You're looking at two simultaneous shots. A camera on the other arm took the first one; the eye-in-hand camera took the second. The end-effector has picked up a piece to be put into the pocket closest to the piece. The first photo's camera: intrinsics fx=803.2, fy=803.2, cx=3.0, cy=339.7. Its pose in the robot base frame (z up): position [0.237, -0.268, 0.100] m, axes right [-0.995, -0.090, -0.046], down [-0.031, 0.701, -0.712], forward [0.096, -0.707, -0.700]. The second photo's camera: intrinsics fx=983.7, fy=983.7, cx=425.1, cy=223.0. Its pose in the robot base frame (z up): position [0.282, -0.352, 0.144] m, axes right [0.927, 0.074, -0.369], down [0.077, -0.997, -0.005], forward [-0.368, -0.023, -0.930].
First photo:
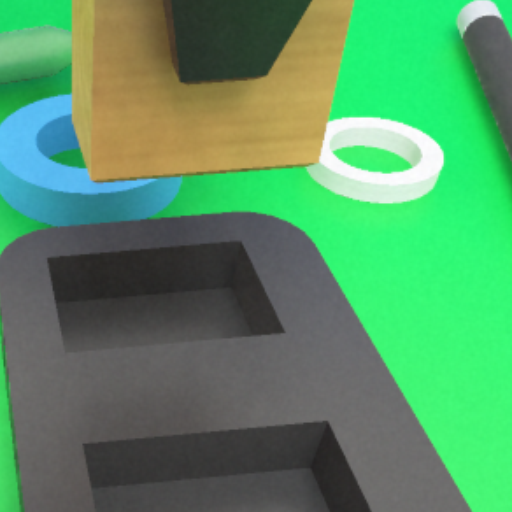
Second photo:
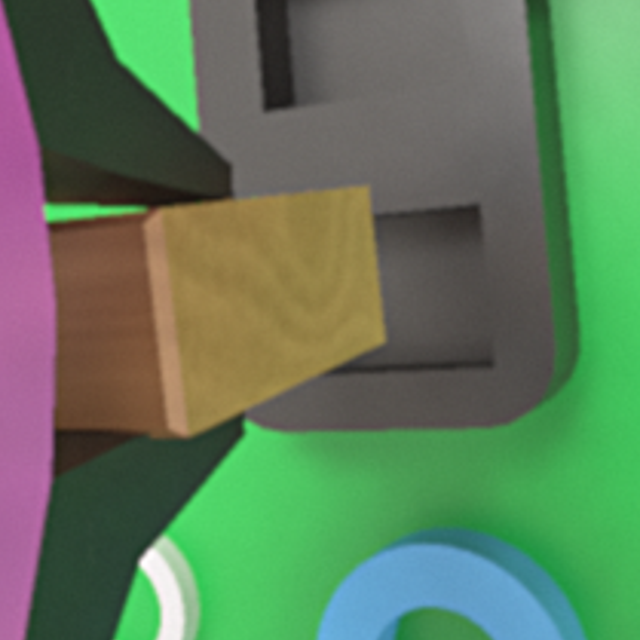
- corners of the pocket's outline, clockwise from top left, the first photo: [46, 257], [241, 240], [285, 333], [65, 353]
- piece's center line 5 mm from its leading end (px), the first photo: [190, 110]
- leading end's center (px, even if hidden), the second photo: [271, 270]
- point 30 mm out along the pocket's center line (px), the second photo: [271, 309]
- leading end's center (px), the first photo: [187, 146]
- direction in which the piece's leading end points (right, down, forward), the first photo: [0.05, 0.77, 0.63]
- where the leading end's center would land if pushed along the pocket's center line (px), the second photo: [375, 263]
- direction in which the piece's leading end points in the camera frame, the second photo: [0.36, -0.08, 0.93]
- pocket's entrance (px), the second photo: [378, 293]
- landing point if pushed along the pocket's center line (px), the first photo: [165, 311]
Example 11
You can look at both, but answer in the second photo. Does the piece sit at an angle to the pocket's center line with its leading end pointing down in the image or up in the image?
up
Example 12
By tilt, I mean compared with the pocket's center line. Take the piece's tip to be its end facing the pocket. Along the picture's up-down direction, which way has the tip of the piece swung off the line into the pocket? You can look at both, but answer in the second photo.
Upward
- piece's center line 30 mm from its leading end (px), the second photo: [100, 314]
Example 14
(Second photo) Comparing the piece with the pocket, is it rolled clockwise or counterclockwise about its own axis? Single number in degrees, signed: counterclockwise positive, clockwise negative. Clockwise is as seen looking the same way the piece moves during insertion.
-1
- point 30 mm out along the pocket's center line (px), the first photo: [179, 122]
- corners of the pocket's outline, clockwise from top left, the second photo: [271, 225], [480, 203], [495, 368], [284, 377]
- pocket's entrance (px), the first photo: [158, 293]
